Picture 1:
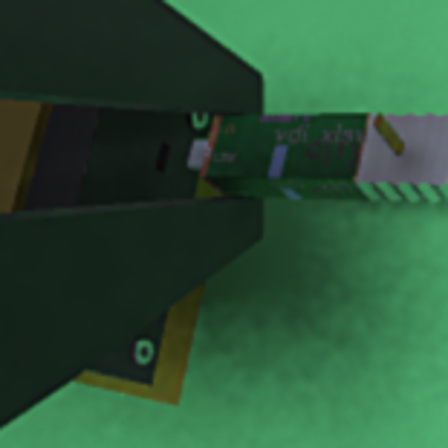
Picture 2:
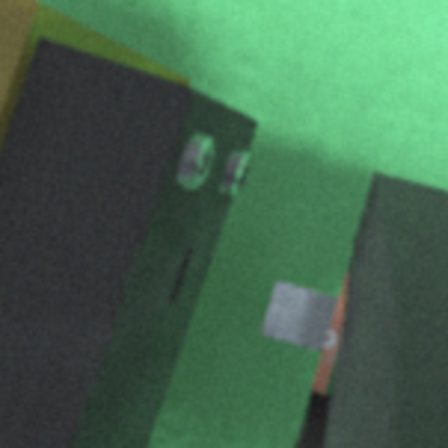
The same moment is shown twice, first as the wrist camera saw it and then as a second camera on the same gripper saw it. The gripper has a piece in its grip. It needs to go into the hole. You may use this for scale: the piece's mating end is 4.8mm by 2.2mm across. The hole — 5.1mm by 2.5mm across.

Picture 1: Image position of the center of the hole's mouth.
(162, 157)
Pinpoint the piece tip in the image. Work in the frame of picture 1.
(193, 155)
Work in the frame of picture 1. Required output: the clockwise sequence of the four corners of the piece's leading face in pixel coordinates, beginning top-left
(194, 140), (200, 145), (193, 171), (186, 165)
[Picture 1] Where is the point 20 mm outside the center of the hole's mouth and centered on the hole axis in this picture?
(250, 158)
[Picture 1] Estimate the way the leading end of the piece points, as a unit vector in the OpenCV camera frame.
[-0.91, -0.01, 0.42]
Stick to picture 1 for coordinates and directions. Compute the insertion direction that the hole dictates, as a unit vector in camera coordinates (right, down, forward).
[-0.85, 0.00, 0.52]
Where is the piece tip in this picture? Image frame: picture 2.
(269, 307)
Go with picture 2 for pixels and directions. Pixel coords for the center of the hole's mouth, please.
(181, 274)
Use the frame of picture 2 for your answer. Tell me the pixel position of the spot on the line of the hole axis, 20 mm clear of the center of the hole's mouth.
(396, 349)
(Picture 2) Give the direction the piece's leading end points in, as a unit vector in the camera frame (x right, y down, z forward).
[-0.96, -0.29, 0.03]
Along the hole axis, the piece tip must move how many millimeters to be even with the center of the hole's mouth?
8.6 mm
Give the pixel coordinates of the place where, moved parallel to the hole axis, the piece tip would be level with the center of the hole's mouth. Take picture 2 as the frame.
(178, 275)
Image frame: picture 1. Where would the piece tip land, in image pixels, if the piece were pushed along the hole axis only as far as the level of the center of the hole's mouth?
(158, 155)
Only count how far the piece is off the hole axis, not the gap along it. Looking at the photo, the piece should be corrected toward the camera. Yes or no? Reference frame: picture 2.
No
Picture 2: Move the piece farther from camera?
Yes
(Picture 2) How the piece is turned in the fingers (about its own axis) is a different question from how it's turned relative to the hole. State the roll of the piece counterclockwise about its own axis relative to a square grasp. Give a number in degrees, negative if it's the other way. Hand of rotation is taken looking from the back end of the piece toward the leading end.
-26
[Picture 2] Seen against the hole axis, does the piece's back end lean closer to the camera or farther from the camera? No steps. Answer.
Farther
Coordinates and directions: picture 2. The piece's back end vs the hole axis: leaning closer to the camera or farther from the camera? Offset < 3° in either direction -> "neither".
Farther
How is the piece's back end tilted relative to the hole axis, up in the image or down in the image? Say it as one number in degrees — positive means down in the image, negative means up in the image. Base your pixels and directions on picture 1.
0
